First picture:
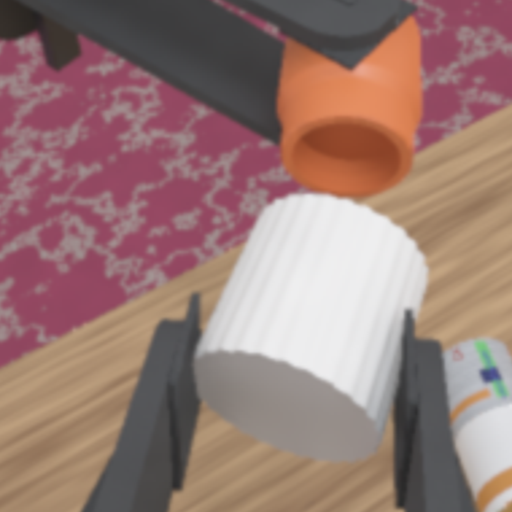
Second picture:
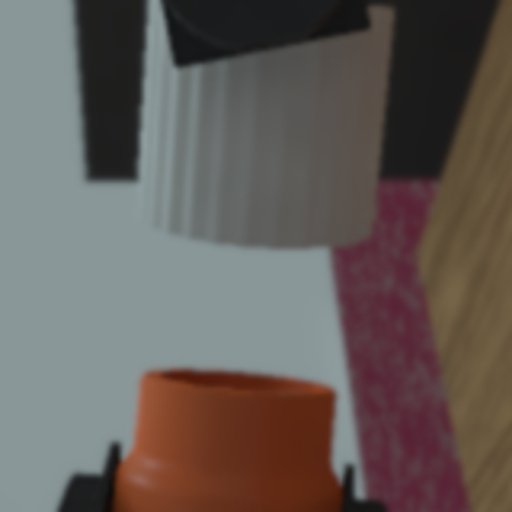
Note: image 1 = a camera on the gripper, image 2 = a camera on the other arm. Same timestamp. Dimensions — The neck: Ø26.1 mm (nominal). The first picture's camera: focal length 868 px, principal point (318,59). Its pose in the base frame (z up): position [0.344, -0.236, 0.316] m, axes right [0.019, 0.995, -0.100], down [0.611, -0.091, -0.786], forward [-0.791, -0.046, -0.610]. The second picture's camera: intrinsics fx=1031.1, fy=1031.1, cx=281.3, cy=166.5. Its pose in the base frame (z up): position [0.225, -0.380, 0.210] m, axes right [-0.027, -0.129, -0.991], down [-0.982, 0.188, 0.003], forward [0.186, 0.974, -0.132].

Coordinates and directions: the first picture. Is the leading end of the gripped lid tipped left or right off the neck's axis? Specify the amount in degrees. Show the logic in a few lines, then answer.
Leading end at (340,253)
20 mm back along its center line: (302,353)
If it were straight, that would be at (334,359)
The difference has a component of 31.9 px left
At about 6.21 px/mm, that's 31.9 / 6.21 = 5.1 mm
Its tail end leans asin(5.1 / 20) = 15° that way, so its leading end points right
Answer: right, 15 degrees
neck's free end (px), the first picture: (346,159)
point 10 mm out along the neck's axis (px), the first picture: (343,201)
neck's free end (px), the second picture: (239,380)
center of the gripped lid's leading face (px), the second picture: (255,220)
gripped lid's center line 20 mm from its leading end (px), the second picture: (266,72)
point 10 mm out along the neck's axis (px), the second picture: (246,305)
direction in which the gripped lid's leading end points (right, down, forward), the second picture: [-0.08, 0.98, 0.16]
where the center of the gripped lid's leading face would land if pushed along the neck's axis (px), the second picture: (240,380)
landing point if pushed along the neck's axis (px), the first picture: (346,159)
